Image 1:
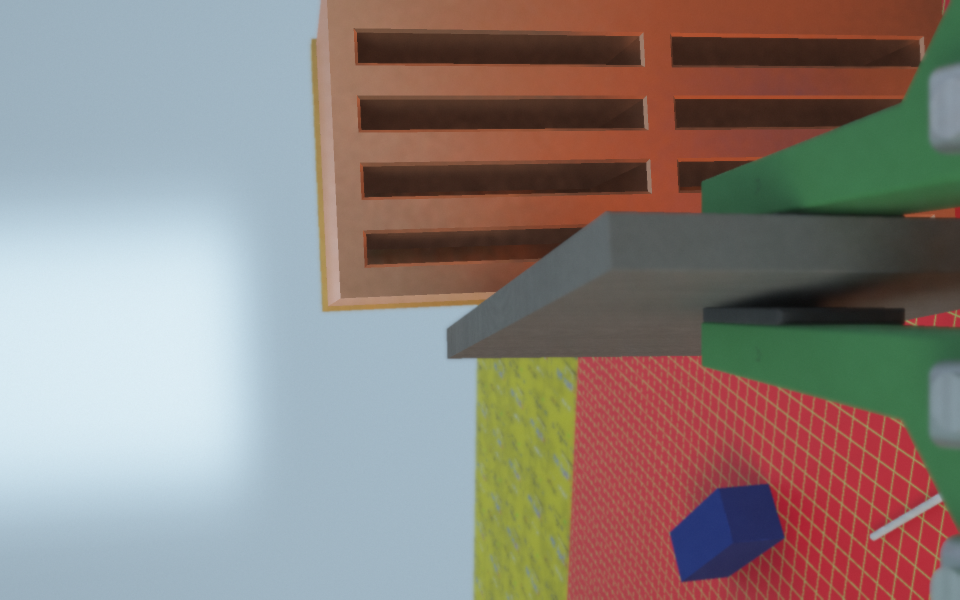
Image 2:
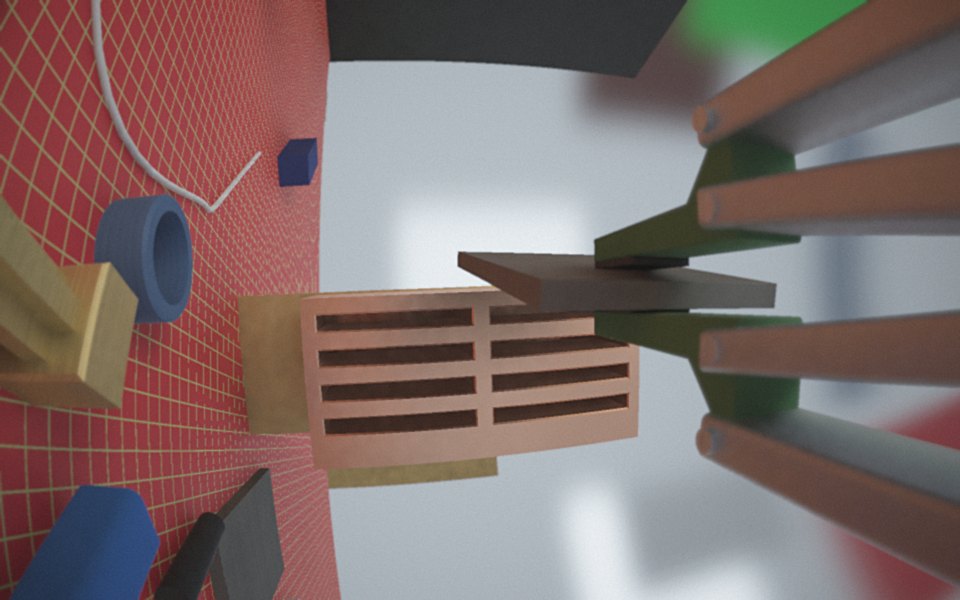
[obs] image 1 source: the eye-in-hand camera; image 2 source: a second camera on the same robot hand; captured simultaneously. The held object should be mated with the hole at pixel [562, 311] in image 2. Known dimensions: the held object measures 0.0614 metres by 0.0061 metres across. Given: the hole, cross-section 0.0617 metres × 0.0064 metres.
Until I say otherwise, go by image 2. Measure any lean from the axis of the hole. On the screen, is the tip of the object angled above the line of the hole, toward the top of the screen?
Yes
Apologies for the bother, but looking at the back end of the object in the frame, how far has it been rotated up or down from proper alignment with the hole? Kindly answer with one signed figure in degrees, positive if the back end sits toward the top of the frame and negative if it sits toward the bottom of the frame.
-6°
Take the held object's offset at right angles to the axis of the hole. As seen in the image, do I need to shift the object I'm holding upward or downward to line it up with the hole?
downward
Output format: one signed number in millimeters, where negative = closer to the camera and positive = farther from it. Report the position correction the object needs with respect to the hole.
15.5
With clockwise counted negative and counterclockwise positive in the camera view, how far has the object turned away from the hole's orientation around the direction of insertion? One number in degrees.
-2°
